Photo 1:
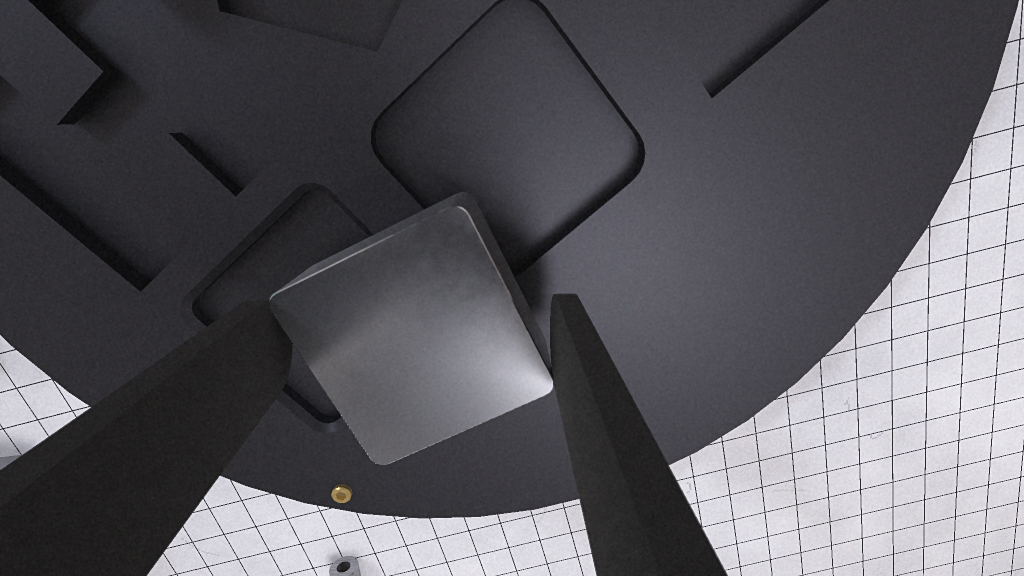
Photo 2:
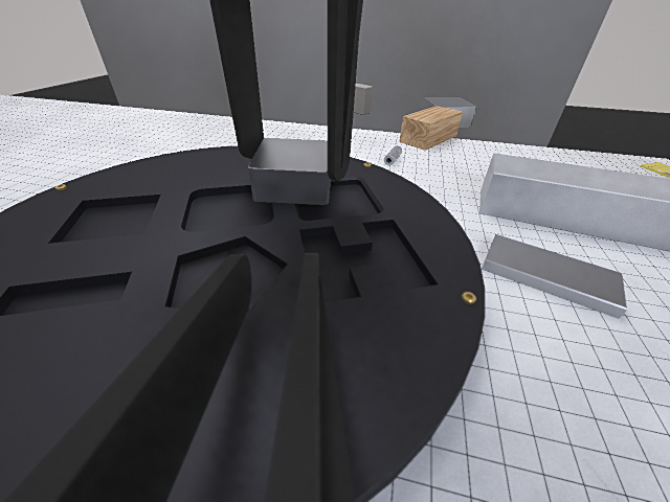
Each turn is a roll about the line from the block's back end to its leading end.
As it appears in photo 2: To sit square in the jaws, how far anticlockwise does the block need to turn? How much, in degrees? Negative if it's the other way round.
-25
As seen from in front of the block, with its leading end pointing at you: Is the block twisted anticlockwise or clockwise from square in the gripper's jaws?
Clockwise
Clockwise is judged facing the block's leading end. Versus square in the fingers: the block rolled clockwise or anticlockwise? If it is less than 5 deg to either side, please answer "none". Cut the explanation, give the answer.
Clockwise
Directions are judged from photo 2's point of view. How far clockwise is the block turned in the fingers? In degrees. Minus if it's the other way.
-25
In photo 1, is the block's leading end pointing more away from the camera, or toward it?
Away
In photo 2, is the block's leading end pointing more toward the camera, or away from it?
Away
